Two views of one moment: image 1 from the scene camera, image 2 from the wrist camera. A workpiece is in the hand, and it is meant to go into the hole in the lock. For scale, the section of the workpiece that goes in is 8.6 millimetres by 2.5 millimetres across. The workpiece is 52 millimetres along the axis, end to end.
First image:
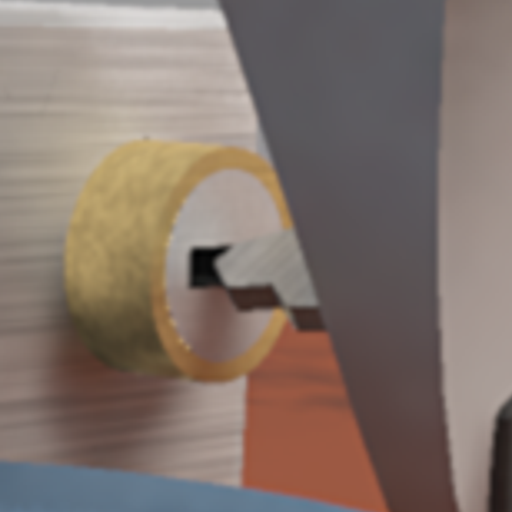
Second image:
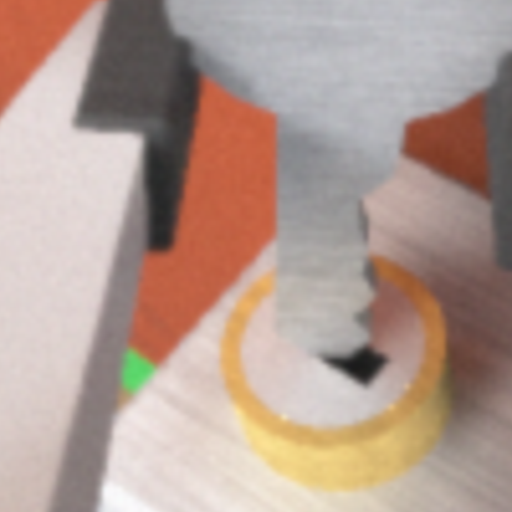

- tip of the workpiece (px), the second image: [330, 342]
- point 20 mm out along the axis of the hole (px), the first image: [450, 292]
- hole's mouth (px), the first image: [225, 265]
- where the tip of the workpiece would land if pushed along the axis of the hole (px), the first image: [226, 265]
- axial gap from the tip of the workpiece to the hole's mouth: 0.4 mm
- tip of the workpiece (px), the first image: [230, 266]
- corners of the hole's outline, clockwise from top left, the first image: [188, 247], [264, 241], [262, 283], [186, 290]
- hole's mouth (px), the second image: [332, 345]

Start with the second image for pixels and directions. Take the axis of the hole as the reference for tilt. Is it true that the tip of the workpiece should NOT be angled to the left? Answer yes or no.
yes

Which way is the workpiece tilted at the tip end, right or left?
Left
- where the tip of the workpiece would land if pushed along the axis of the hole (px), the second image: [331, 345]

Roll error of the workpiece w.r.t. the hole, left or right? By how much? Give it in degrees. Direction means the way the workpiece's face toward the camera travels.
right, 35.3°

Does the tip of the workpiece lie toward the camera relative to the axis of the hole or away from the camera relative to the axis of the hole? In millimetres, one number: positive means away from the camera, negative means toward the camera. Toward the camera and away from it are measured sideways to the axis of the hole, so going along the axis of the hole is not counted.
+0.1
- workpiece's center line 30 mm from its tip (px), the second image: [342, 107]
